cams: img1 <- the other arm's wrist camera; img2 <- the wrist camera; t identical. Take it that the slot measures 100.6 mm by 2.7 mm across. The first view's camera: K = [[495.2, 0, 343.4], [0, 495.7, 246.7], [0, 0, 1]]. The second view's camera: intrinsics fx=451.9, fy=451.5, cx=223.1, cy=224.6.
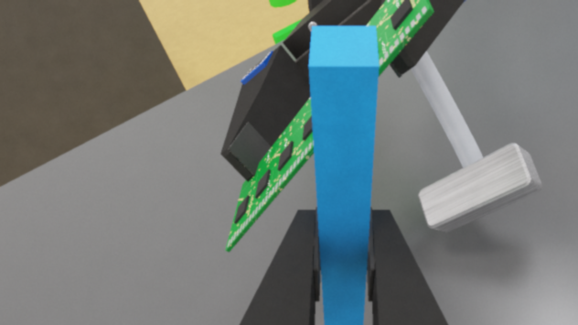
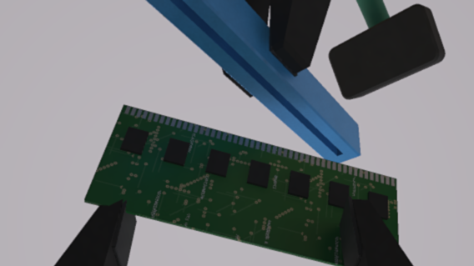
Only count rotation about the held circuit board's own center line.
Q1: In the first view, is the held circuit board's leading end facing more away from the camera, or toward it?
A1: Toward
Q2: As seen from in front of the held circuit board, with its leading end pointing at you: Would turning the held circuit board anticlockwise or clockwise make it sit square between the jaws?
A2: Clockwise
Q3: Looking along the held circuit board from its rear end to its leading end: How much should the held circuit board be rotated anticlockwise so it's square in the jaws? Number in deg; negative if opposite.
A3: +12
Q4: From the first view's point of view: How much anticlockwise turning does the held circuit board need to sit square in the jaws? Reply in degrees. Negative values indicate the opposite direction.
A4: -12
